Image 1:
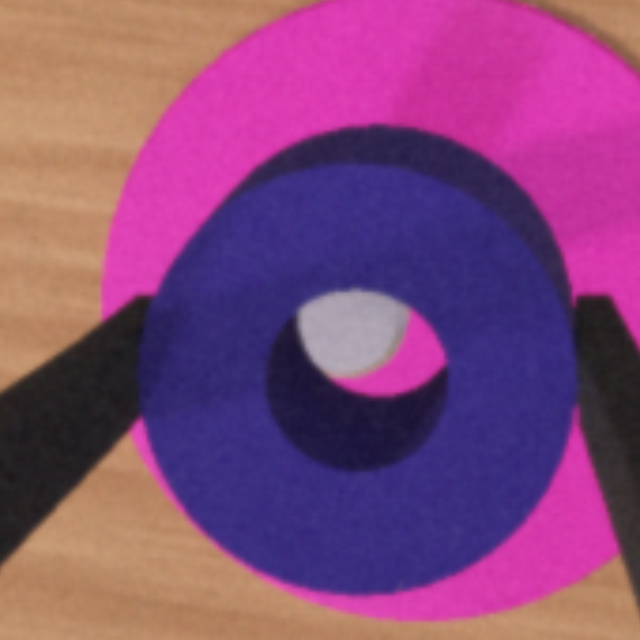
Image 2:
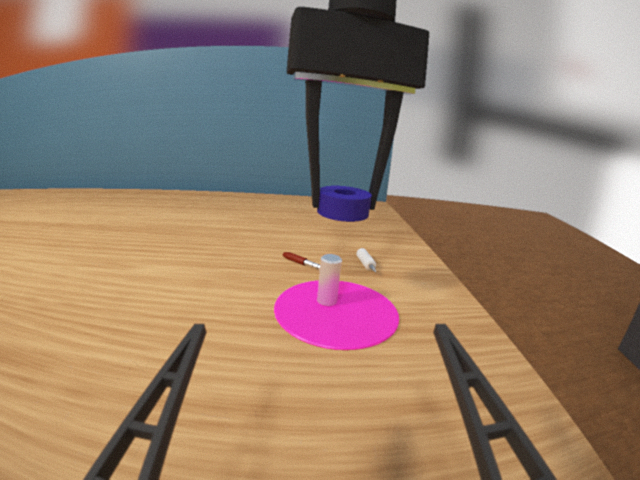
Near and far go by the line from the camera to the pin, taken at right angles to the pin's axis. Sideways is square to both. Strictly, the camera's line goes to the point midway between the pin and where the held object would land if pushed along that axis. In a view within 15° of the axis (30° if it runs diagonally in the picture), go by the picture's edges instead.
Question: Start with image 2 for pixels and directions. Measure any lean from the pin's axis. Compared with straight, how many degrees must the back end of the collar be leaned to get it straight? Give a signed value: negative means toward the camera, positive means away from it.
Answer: +2°

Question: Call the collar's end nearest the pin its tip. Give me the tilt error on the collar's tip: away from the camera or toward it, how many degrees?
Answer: Away from the camera, 2°

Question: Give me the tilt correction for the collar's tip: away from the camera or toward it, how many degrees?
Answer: Toward the camera, 2°

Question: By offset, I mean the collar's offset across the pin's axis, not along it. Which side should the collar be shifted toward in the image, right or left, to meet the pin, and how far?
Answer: Left, 6 mm

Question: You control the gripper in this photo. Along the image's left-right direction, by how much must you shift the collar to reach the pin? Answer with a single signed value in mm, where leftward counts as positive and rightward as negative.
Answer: +6 mm

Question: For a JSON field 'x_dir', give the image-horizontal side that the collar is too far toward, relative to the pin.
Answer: right

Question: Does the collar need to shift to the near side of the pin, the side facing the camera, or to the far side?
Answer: near
